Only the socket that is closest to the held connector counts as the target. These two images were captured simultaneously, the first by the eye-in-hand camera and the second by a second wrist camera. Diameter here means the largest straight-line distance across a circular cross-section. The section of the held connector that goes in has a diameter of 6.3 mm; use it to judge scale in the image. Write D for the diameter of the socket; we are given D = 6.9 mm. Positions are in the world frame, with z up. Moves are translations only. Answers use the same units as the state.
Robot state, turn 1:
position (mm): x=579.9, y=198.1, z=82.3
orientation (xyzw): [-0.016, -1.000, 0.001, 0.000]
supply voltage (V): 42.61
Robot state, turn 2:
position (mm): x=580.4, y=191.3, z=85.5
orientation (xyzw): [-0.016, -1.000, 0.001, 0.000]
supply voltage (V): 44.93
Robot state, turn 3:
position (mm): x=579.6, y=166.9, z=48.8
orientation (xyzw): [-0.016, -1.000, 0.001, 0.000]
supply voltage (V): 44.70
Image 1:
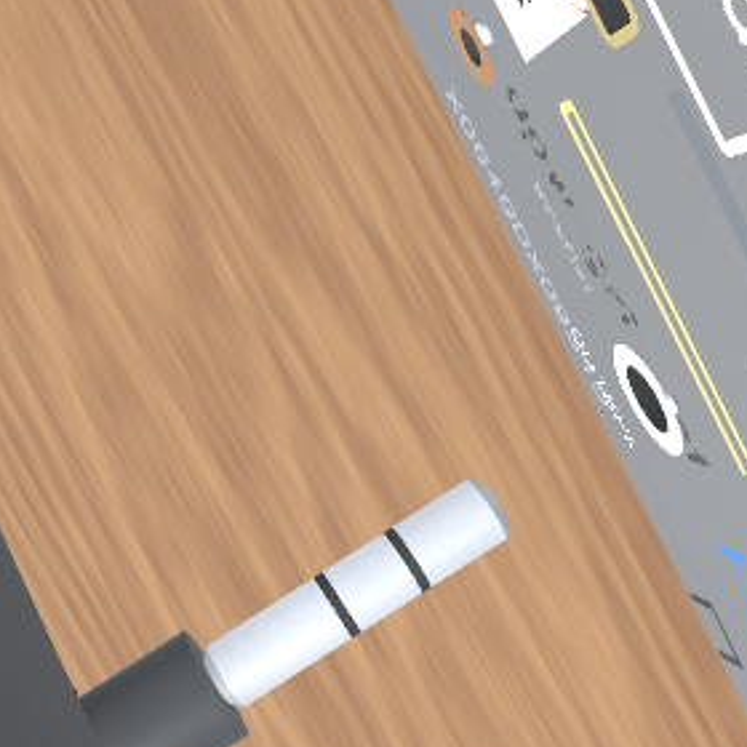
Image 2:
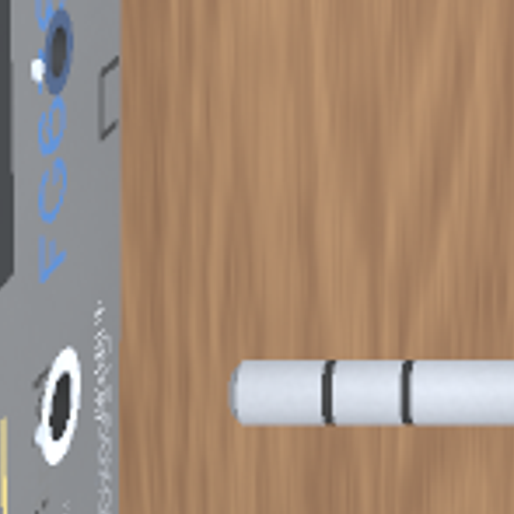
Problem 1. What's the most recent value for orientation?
[-0.016, -1.000, 0.001, 0.000]
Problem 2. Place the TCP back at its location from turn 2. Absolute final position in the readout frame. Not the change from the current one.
x=580.4, y=191.3, z=85.5
